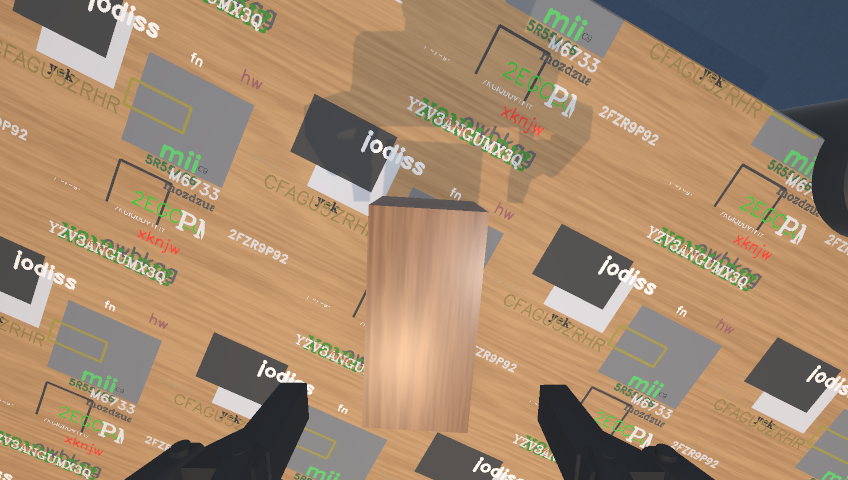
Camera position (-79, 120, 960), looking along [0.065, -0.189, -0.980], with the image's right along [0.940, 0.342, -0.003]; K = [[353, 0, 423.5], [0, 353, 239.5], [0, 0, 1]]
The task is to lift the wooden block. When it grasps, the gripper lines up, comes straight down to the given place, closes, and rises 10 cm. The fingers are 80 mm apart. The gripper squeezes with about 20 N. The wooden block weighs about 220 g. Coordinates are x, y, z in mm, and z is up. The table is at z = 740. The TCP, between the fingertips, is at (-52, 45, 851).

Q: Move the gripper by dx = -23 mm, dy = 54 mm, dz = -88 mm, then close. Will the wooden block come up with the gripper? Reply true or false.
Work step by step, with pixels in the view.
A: Open fingertips: (347, 205) and (490, 206)
Their height above the table: 23 mm
Way in: clear.
The fingers overlap it by 33 mm from their tips.
Width at the pads: 56 mm
Once gripped, the pads press on it head-on.
Weight: about 220 g
Center of mass: (421, 305), 57 mm horizontally from the middle of where it's gripped
The pads can hold that.
Answer: true
